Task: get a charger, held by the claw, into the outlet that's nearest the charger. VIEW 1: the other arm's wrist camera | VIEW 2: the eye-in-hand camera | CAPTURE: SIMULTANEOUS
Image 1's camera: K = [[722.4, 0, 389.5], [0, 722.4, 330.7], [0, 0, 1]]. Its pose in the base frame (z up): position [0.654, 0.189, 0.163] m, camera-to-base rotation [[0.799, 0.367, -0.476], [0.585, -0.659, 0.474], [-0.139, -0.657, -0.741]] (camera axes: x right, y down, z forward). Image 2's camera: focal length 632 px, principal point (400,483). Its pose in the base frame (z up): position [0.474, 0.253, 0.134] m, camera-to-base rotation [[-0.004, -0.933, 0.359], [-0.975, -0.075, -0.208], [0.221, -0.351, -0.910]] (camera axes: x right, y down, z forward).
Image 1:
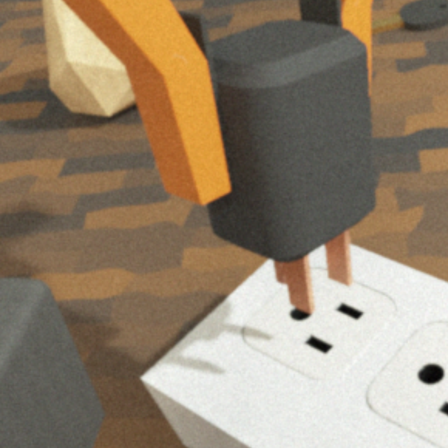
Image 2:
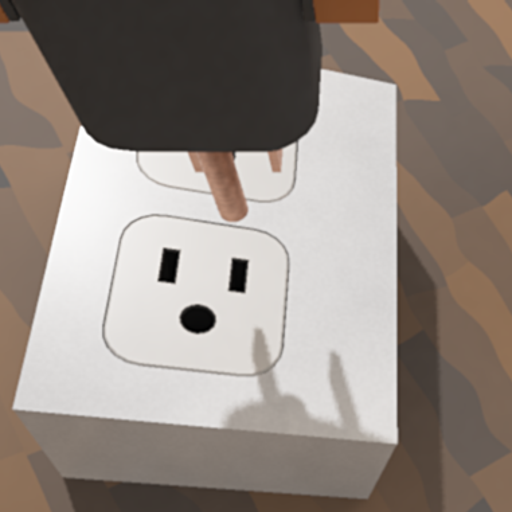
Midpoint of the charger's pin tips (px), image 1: (305,288)
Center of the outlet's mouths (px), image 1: (318,319)
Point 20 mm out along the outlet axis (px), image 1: (300,263)
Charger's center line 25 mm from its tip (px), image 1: (292,186)
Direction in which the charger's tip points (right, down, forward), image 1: [0.04, 0.80, 0.60]
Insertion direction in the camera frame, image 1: [0.14, 0.66, 0.74]
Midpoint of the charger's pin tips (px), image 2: (237,183)
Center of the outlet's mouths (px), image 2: (201,292)
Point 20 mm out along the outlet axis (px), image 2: (193,213)
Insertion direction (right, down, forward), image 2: [-0.22, 0.35, 0.91]
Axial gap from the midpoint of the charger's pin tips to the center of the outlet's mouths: 21 mm
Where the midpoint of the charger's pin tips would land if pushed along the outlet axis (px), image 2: (239,267)
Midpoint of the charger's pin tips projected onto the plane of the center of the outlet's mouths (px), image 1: (324,346)
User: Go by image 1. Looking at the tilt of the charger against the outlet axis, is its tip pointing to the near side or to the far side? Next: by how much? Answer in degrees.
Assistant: 9.6° to the near side
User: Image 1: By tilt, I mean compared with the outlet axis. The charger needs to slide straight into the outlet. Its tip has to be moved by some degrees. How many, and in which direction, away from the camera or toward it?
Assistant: 9.6 degrees, away from the camera.
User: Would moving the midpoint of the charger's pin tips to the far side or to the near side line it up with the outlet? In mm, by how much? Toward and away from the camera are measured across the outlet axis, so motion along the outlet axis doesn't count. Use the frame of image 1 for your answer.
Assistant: 9 mm to the far side
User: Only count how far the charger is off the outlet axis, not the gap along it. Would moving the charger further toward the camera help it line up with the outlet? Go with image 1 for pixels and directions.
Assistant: No
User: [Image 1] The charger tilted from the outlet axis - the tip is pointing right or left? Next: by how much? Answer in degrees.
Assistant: 8.8° left
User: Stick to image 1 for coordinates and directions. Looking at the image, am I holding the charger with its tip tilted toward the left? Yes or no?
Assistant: Yes
